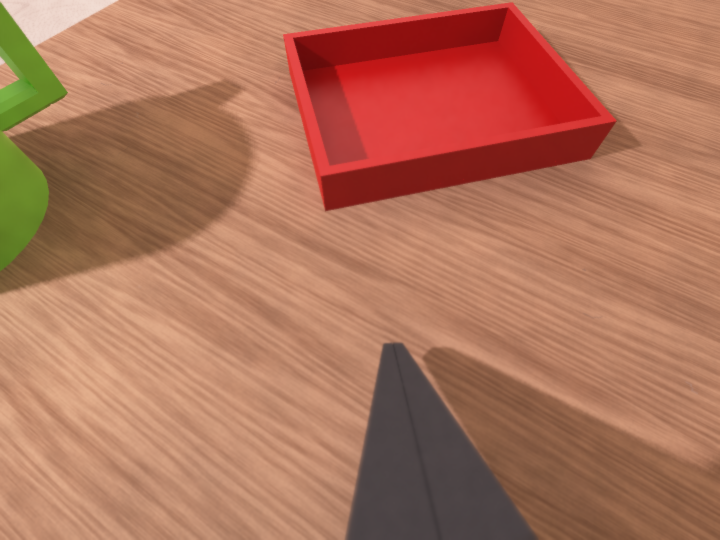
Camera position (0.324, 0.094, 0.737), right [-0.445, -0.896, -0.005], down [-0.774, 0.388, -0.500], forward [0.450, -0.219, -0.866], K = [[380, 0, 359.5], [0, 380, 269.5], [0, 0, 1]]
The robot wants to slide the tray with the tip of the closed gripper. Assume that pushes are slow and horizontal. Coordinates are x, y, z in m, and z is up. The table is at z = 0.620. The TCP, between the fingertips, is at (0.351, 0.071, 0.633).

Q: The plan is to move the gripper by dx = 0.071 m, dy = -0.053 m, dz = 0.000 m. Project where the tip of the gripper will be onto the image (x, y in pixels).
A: (424, 136)

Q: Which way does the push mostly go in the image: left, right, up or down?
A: up

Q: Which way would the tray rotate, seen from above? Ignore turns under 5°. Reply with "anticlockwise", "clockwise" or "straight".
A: straight
